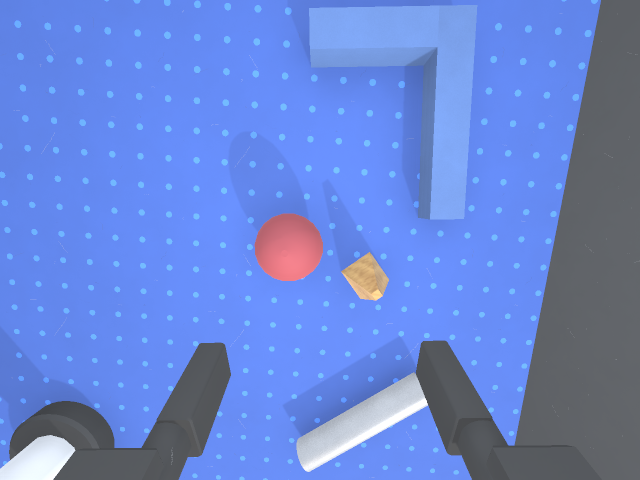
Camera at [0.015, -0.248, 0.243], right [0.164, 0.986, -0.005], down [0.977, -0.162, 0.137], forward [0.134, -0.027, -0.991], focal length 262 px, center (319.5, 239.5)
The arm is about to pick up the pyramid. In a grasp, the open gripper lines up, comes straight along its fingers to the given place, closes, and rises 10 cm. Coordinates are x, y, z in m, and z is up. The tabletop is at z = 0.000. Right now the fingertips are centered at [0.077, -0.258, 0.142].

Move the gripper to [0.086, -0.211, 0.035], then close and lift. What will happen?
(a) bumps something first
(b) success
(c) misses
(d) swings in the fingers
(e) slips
b

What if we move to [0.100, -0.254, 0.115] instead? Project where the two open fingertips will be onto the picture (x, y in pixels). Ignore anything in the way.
[263, 365] and [411, 364]

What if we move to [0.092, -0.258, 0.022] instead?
[280, 294] and [369, 293]
